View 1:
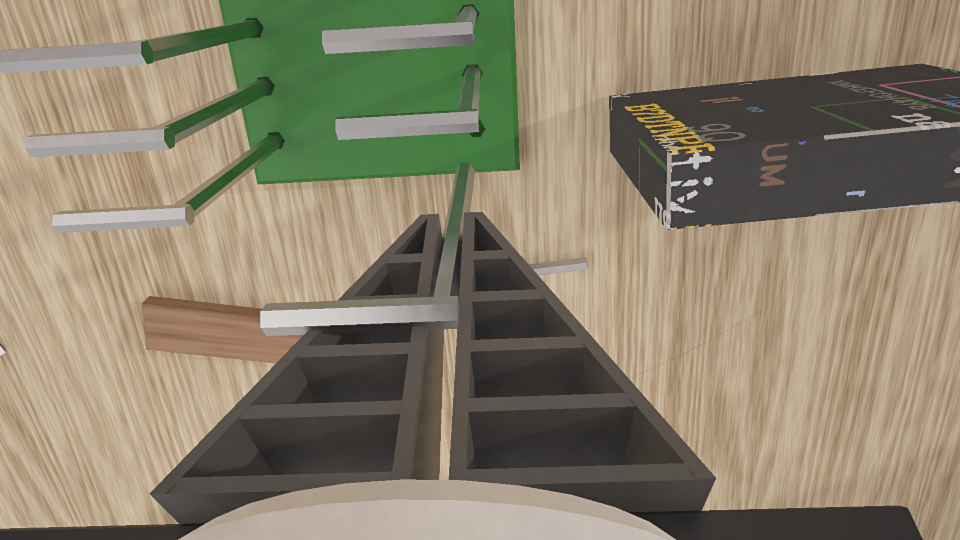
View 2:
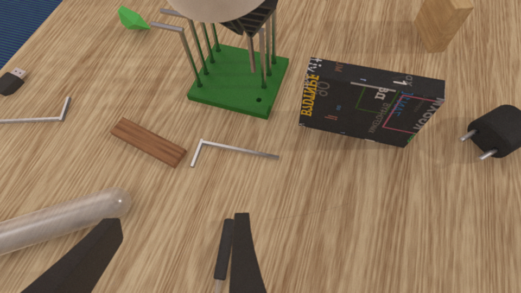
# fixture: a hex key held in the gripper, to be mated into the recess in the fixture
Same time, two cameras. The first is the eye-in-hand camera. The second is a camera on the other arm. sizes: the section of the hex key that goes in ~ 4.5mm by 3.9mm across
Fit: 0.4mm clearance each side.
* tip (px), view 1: (465, 170)
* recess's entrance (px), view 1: (475, 129)
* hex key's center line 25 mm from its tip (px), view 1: (459, 205)
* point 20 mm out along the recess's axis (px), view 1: (474, 145)
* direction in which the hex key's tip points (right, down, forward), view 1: [0.02, -0.41, 0.91]
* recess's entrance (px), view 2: (258, 99)
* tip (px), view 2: (253, 70)
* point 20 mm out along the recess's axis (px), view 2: (257, 85)
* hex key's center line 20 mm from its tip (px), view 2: (251, 51)
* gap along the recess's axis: 38.4 mm
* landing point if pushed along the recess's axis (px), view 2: (256, 100)
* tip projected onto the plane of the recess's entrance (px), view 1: (469, 134)

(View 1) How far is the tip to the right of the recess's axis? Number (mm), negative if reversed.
-1.9

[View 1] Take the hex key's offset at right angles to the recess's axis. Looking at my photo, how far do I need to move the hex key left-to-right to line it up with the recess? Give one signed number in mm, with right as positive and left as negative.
+1.9 mm

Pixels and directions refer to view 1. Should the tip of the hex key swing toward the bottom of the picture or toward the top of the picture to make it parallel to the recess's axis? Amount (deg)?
0.1° down

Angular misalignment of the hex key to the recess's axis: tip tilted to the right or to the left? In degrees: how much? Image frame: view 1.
1.1° right

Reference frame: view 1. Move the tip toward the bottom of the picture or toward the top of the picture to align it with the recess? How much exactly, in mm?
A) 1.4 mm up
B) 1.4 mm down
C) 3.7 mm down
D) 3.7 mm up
A

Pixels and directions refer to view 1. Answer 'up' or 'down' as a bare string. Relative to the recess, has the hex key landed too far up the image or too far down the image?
down

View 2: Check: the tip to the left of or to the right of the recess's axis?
left

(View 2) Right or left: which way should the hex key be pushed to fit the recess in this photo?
It should be pushed to the right.
